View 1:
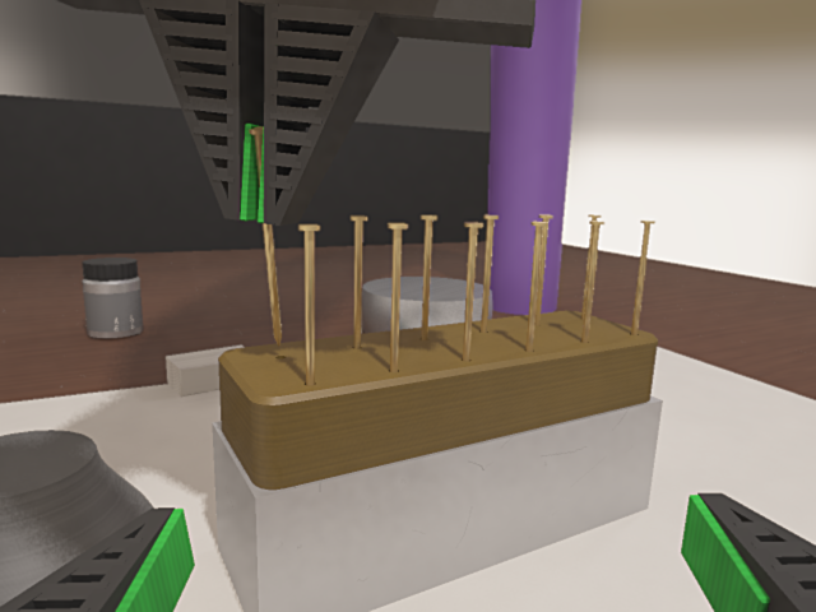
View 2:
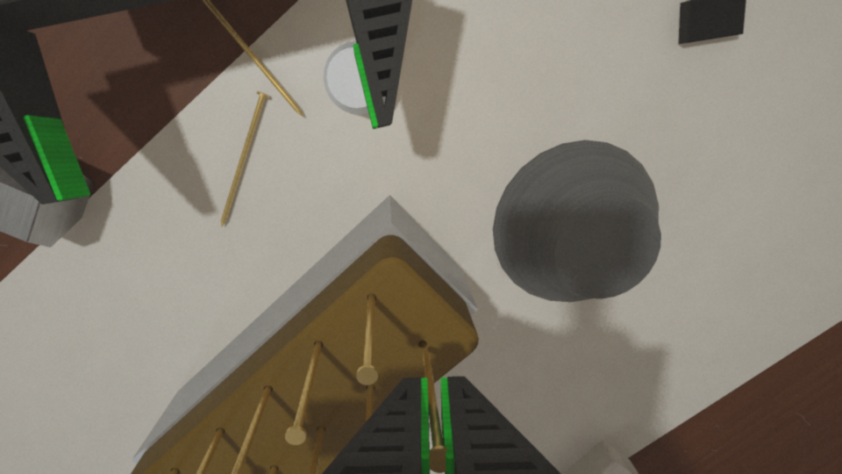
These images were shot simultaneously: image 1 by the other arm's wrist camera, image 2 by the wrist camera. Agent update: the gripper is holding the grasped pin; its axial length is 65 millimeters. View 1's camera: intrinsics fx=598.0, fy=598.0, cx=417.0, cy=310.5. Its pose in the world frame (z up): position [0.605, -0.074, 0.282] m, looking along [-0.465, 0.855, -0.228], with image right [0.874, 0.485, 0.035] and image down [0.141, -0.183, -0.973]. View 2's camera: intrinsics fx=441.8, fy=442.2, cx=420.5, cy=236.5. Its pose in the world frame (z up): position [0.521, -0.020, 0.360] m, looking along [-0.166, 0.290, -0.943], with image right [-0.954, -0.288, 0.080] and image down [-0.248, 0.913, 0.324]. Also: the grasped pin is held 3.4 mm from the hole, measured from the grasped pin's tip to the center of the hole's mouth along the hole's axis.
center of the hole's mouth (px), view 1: [280, 357]
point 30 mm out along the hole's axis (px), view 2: [431, 401]
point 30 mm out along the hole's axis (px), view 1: [279, 259]
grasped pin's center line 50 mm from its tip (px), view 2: [435, 423]

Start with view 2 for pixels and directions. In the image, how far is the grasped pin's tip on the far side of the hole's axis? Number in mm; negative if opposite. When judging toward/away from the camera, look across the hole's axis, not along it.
0.4
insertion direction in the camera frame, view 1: [-0.04, 0.97, 0.23]
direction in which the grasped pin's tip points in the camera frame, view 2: [-0.03, -0.09, 1.00]
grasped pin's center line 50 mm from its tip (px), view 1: [263, 184]
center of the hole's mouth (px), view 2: [422, 344]
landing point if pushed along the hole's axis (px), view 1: [279, 356]

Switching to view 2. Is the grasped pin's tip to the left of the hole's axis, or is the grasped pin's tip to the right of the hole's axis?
right
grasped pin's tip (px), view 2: [425, 350]
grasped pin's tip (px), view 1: [278, 346]
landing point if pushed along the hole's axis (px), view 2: [424, 344]

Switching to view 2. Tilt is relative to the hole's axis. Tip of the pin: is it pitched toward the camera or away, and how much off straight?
Away, 14°

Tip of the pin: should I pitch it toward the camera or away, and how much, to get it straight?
Toward, 14°

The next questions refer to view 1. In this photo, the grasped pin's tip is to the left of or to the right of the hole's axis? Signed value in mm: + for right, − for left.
-0.6
